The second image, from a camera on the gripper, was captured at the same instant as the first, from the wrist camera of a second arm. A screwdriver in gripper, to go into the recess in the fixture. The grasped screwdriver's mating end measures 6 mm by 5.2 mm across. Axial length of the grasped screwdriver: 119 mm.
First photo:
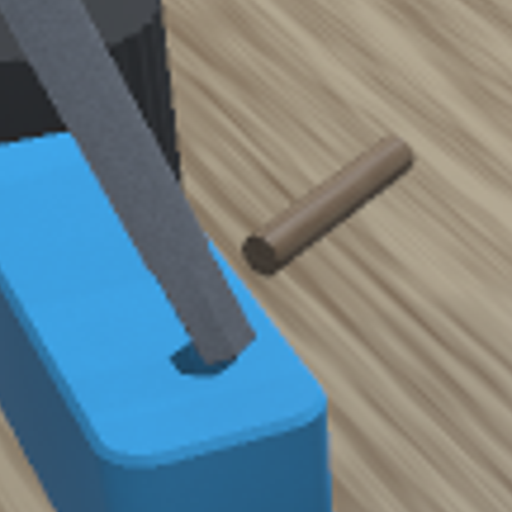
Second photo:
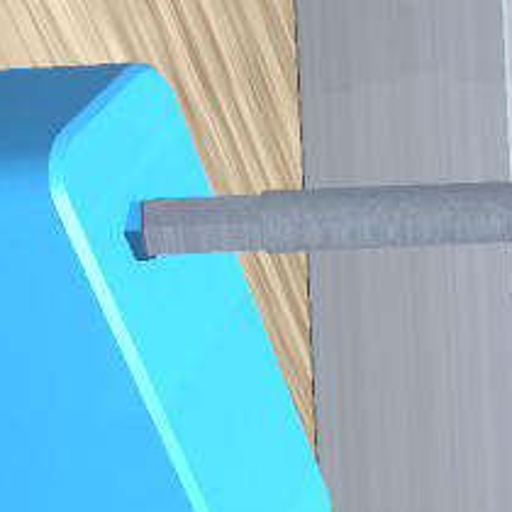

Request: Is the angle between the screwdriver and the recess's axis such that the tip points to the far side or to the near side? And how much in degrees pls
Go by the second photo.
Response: 22° to the near side

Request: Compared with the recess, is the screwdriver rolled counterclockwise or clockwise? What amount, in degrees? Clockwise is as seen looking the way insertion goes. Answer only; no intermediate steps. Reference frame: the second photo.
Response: 1° clockwise

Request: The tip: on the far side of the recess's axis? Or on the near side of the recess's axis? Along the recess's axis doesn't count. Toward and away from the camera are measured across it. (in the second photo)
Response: near side
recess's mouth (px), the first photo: [202, 358]
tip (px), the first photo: [228, 347]
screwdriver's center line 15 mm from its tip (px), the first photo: [151, 206]
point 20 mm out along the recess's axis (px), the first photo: [180, 159]
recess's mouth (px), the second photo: [143, 230]
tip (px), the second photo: [144, 227]
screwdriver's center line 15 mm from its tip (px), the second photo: [322, 219]
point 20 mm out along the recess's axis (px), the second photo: [354, 220]
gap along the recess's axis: 2 mm
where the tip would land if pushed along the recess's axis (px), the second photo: [127, 227]
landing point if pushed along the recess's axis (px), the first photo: [230, 362]
